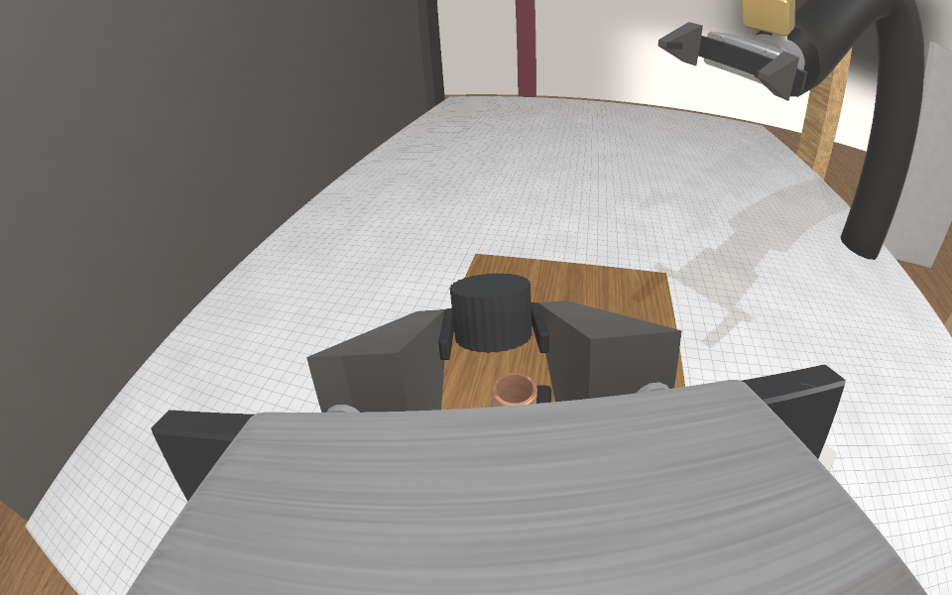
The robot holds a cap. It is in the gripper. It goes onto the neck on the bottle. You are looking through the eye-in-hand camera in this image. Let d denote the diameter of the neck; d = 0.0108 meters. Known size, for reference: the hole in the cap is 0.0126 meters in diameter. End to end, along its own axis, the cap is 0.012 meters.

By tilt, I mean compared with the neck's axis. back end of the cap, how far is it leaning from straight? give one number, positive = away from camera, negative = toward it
+19°

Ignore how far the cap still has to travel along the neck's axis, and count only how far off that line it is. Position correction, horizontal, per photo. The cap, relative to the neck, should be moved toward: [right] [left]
Right

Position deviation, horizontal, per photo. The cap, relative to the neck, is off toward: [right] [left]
Left

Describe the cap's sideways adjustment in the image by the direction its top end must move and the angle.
Right, 2°

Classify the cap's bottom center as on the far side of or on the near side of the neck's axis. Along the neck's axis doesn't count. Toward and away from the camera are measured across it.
far side

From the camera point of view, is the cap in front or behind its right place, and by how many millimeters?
Behind, 6.7 mm

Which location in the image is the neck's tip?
[514, 388]

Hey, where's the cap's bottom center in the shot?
[493, 335]

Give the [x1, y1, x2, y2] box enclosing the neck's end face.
[492, 371, 537, 406]

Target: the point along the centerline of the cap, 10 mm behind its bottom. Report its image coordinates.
[490, 294]

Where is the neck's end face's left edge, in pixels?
[492, 388]

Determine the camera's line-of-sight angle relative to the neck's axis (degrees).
39

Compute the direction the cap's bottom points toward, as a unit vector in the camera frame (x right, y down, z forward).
[0.08, 0.94, 0.33]

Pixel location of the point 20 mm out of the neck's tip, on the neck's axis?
[515, 326]

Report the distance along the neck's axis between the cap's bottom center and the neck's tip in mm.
11.3 mm

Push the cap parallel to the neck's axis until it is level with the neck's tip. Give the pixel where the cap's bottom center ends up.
[494, 368]

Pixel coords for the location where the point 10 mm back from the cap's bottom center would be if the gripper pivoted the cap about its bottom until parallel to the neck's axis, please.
[492, 301]

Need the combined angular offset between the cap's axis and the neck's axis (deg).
19
